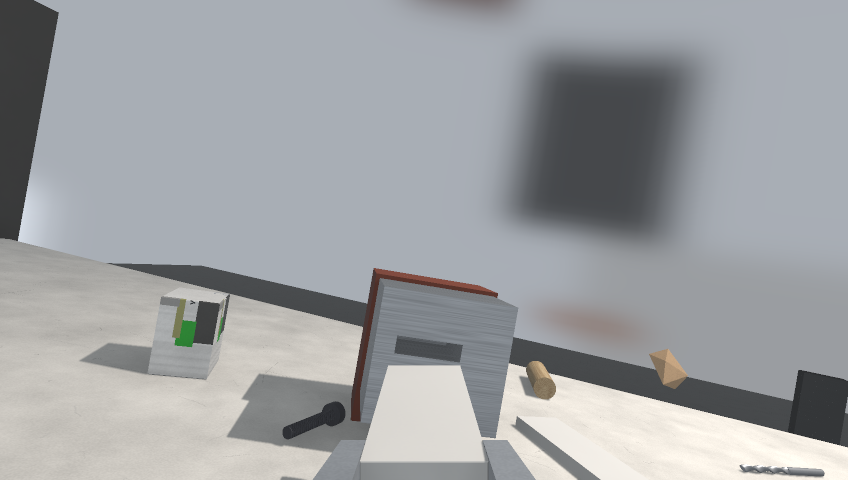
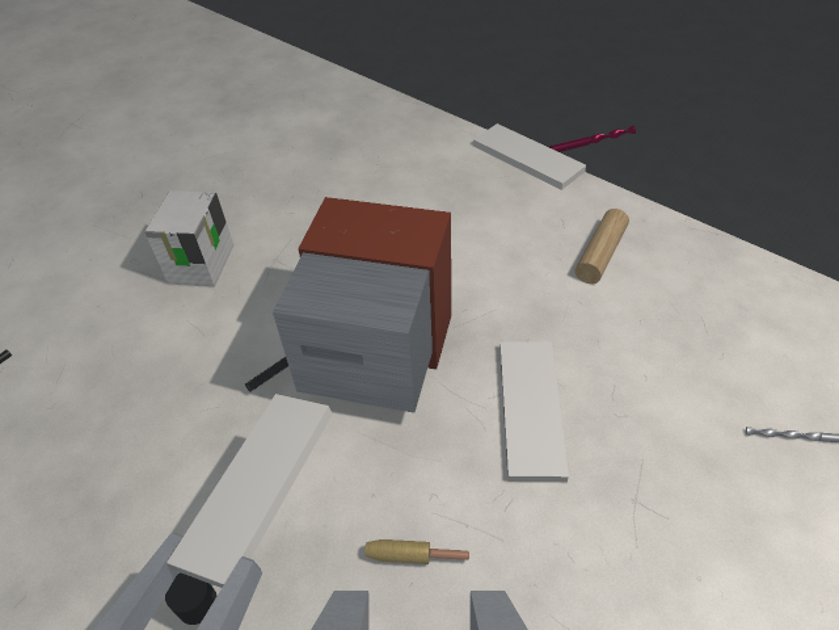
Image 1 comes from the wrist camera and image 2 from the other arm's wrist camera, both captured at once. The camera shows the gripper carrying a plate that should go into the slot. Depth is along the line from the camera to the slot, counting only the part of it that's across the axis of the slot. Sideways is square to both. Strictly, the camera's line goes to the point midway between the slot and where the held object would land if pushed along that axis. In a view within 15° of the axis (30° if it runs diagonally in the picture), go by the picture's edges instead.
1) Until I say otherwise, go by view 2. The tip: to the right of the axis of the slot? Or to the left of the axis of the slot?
Left

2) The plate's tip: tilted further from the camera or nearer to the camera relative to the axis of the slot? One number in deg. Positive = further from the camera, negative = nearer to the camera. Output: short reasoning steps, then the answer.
Tip at [303, 403]
50 mm back along its center line: [246, 498]
If it were straight, that would be at [261, 503]
The difference has a component of 2.7 px further from the camera
At about 0.92 px/mm, that's 2.7 / 0.92 = 2.9 mm
Its tail end leans asin(2.9 / 50) = 3° that way, so its tip points nearer to the camera
Answer: -3

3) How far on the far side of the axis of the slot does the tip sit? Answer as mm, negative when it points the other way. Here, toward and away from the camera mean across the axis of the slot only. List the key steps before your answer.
View 2: tip at [303, 403], slot at [332, 355]
View 1: tip at [424, 372], slot at [428, 349]
Let g be the gap along the axis, d the offset away from view 2's camera, and s the offset to the right in view 2
s ≈ -3.5 mm
In view 2 it looks 25.1 mm out along the axis: 0.83 g + 0.56 d = 25.1
In view 1 it looks -6.7 mm across the axis (right is positive): -0.9 d + 0.44 s = -6.7
Solving: g = 26.4 mm, d = 5.7 mm
Answer: +5.7

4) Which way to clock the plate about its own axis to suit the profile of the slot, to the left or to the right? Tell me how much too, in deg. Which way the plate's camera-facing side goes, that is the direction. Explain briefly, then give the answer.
Across its tip, its midline runs from [277, 397] to [330, 409]
Matched to the slot, that would run from [276, 394] to [332, 412]
So it's rolled about 10° to the left
Answer: Right, 10 degrees

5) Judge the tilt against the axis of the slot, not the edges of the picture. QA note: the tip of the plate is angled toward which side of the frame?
Right
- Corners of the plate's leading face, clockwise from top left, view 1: [388, 365], [460, 365], [460, 380], [388, 380]
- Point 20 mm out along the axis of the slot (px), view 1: [436, 360]
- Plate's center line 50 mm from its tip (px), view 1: [424, 418]
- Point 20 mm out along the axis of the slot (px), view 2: [318, 389]
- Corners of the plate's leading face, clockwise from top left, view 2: [275, 393], [328, 405], [332, 413], [280, 401]
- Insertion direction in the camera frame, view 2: [0.23, -0.73, 0.64]
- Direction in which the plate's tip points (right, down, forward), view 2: [0.37, -0.70, 0.60]
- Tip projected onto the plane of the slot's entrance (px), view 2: [322, 358]
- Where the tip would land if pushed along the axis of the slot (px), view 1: [415, 356]
